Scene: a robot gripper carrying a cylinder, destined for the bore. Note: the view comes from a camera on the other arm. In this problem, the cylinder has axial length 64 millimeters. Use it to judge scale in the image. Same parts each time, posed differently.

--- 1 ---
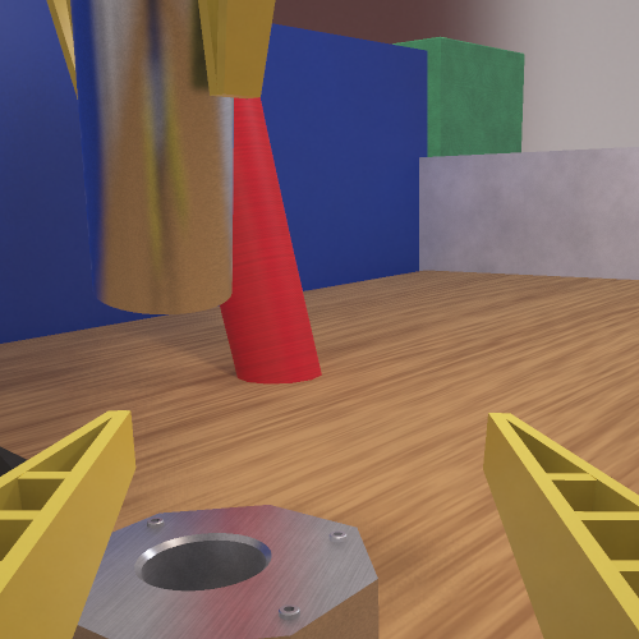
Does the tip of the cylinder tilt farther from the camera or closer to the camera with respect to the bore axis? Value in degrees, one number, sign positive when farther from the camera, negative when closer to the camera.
14

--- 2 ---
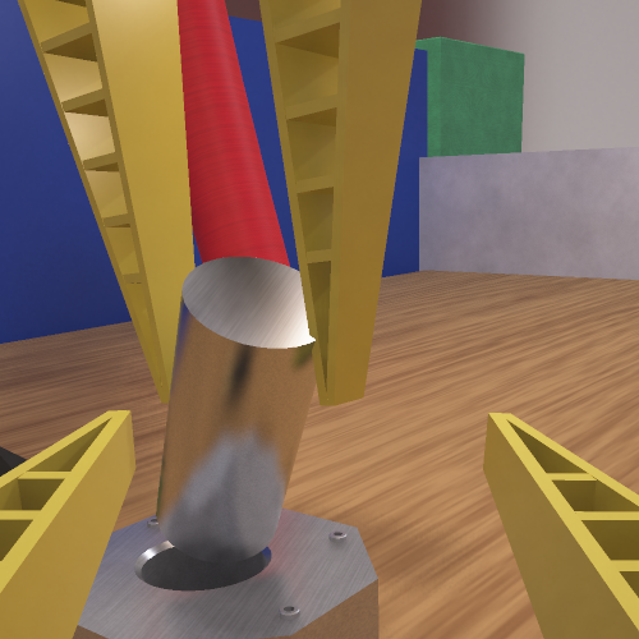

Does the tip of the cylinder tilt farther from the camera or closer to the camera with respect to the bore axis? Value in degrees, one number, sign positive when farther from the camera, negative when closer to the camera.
29

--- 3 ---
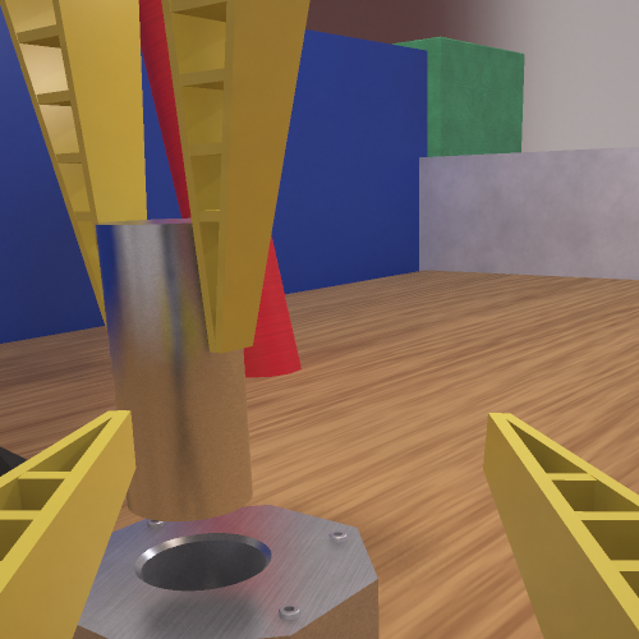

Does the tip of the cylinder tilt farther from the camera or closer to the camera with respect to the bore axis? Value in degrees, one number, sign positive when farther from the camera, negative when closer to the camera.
0

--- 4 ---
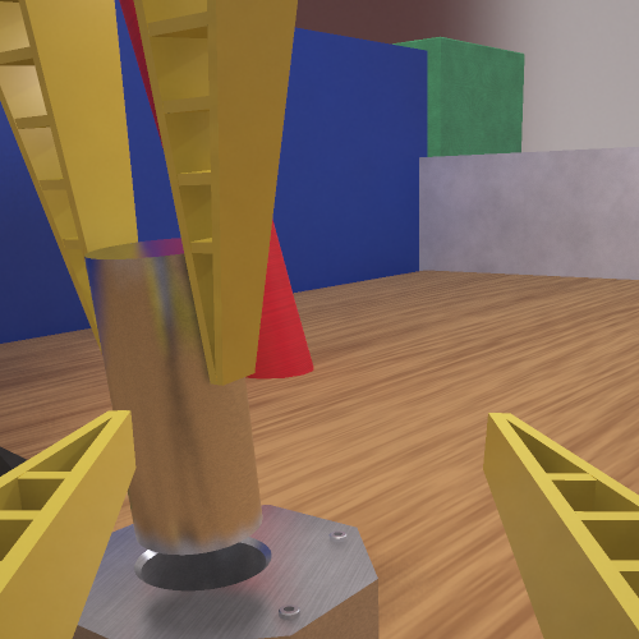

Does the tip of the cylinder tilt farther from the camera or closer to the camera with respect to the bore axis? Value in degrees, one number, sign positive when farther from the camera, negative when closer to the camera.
3

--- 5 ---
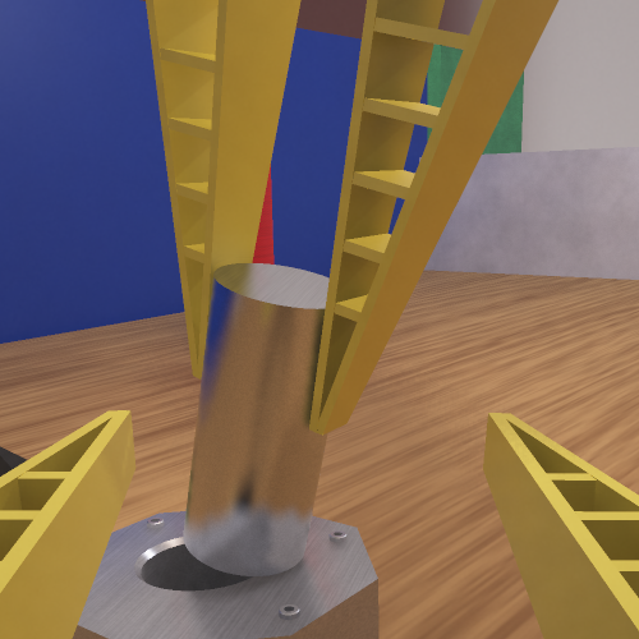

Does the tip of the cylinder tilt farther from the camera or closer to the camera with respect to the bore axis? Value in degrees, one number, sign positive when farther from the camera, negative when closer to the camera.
11
